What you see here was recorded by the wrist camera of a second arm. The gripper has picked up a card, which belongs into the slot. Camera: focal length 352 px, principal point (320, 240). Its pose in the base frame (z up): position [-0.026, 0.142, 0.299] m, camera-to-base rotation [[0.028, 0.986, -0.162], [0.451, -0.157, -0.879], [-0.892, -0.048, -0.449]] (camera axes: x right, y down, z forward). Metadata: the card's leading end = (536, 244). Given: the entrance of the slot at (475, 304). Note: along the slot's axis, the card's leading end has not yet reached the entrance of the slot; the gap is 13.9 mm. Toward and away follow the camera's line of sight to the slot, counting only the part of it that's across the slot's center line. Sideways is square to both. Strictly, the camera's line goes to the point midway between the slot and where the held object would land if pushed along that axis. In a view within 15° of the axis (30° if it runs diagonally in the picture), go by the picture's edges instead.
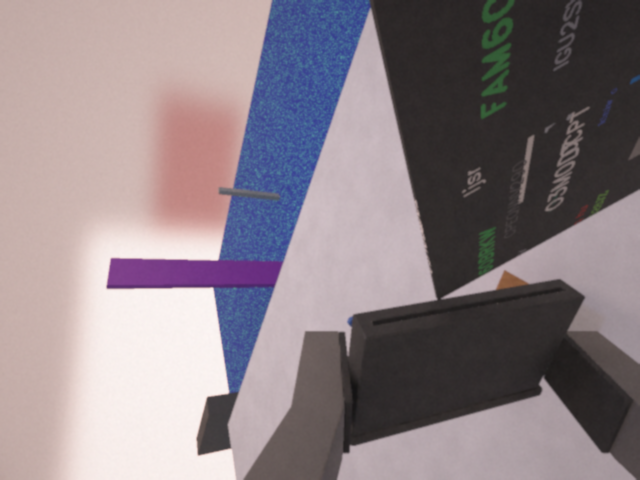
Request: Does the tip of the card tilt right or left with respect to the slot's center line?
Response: Right
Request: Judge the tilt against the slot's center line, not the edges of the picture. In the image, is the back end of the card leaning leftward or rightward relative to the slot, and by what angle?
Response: Leftward, 4.6°
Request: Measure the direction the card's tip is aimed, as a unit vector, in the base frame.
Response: [0.40, -0.61, -0.68]
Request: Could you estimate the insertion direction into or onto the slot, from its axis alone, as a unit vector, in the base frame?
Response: [0.77, -0.59, -0.24]
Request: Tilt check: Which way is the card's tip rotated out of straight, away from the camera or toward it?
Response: The tip is rotated 33.7° away from the camera.
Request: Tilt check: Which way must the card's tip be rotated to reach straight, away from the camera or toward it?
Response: The tip must be rotated 33.7° toward the camera.
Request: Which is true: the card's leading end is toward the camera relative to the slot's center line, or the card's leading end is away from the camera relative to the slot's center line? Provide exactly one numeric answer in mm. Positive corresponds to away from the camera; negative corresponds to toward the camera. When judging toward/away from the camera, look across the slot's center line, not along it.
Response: +12.5
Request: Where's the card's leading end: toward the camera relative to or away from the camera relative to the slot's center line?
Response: Away
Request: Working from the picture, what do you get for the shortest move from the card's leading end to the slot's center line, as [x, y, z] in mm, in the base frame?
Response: [3.1, -1.7, 14.3]
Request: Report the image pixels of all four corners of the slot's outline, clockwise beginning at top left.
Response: (375, 320), (557, 287), (562, 290), (378, 324)
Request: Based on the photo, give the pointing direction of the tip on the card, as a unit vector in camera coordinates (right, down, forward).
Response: [0.35, 0.52, 0.78]
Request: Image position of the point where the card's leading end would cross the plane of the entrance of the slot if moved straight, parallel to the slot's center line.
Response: (517, 290)
